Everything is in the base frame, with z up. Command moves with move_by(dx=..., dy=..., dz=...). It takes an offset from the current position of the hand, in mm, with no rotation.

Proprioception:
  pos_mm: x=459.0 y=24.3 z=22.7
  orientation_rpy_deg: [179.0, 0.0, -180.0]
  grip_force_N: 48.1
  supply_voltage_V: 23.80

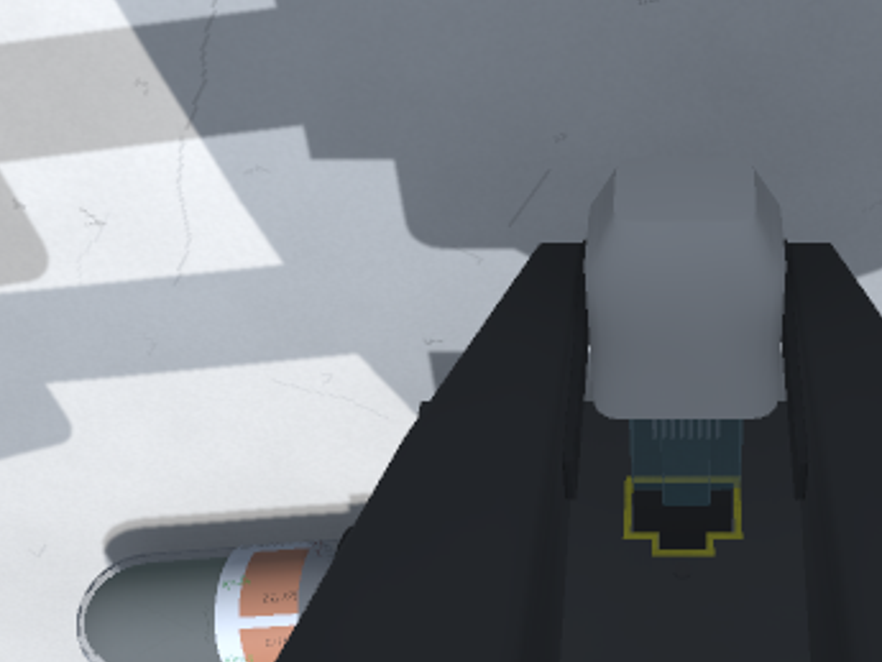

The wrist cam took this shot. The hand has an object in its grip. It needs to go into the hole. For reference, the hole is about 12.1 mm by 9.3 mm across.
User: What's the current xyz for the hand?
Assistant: x=459.0 y=24.3 z=22.7
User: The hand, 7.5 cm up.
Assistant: move_by(dx=0.0, dy=0.0, dz=75.0)
